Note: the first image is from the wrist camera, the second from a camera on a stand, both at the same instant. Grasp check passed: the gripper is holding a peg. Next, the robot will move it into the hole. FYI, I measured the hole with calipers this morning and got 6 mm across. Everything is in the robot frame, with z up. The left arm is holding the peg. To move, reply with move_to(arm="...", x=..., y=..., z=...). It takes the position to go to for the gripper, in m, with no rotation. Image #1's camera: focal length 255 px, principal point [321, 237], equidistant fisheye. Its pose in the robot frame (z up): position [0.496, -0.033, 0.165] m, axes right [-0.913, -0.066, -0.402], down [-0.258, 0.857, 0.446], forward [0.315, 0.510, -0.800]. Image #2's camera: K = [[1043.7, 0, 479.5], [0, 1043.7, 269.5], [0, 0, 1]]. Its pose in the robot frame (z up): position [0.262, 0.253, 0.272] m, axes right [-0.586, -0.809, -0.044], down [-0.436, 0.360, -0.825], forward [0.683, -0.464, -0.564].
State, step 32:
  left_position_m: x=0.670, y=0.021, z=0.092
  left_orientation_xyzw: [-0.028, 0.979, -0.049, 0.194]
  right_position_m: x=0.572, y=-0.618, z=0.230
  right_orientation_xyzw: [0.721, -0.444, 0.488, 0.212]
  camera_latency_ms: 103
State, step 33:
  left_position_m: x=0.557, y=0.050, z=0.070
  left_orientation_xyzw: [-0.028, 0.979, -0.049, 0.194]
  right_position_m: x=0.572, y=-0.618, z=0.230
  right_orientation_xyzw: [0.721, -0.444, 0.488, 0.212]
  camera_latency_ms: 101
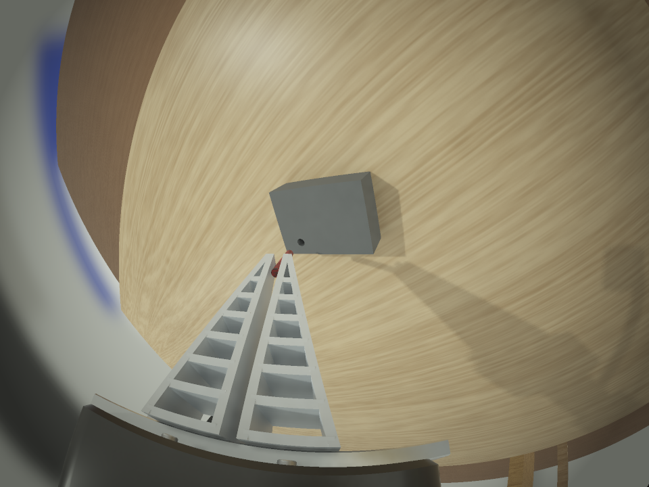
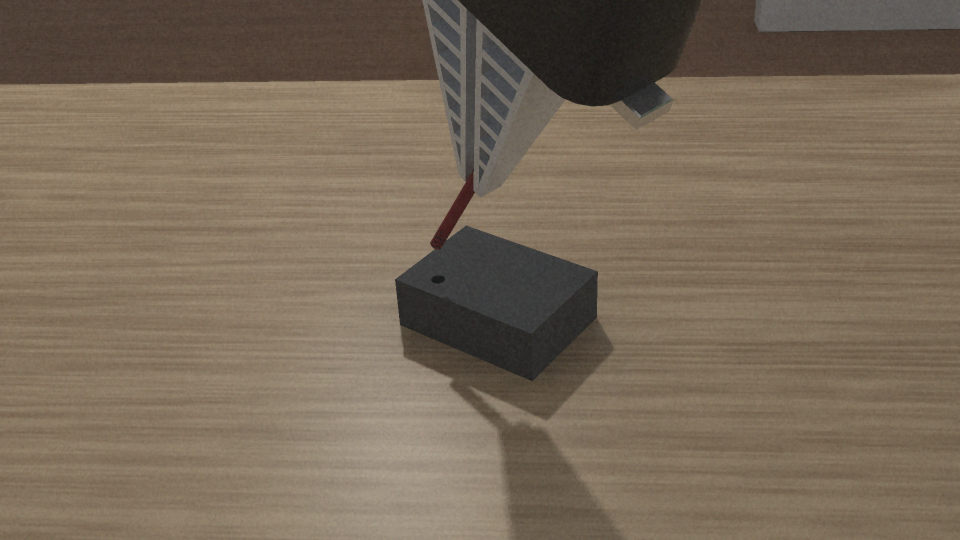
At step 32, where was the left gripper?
x=0.670, y=0.021, z=0.092

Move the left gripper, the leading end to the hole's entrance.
move_to(arm="left", x=0.557, y=0.050, z=0.053)

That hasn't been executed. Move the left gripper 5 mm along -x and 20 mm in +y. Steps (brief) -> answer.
Now at x=0.557, y=0.050, z=0.070
Move by x=-0.005, y=0.020, z=0.000
x: 0.557 - 0.005 = 0.552
y: 0.050 + 0.020 = 0.070
z: 0.070 + 0.000 = 0.070
So: move_to(arm="left", x=0.552, y=0.070, z=0.070)
